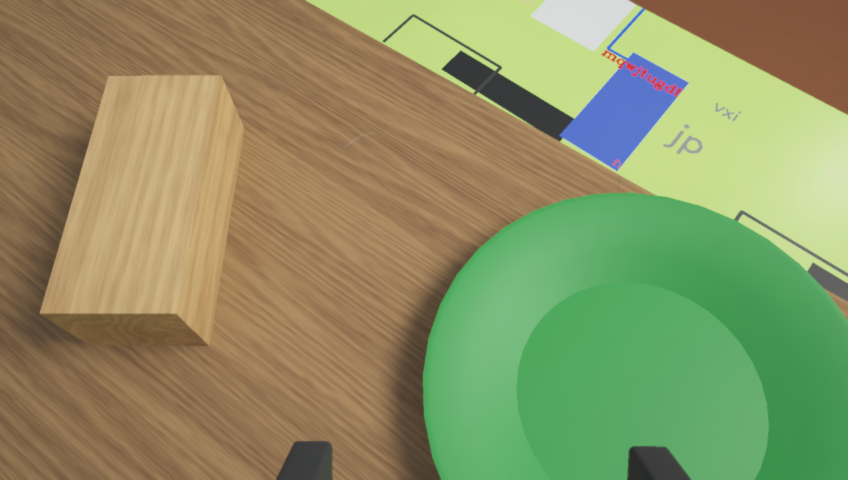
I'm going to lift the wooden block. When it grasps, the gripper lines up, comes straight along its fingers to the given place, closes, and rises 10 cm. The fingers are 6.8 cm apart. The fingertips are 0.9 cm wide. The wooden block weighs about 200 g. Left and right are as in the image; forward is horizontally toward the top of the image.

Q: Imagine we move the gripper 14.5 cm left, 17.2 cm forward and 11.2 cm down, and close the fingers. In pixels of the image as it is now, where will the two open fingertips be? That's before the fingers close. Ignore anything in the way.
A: (101, 142) and (234, 143)

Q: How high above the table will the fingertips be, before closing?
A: 2.8 cm

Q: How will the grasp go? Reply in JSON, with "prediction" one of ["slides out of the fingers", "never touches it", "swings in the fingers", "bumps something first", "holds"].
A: {"prediction": "holds"}
